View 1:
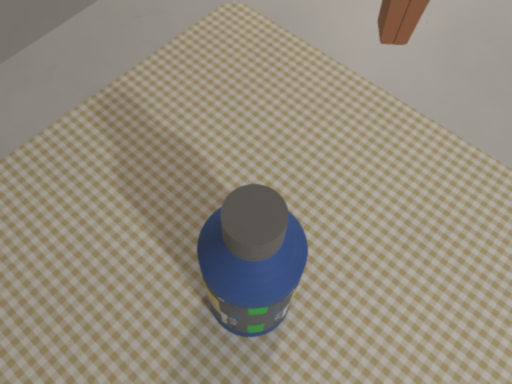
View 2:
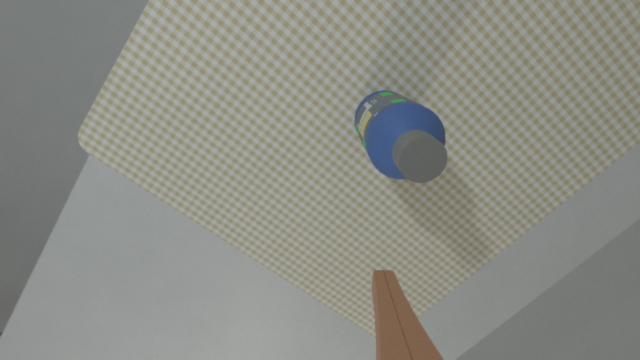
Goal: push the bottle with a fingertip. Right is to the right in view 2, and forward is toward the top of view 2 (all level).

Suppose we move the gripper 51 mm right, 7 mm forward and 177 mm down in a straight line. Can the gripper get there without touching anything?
No.
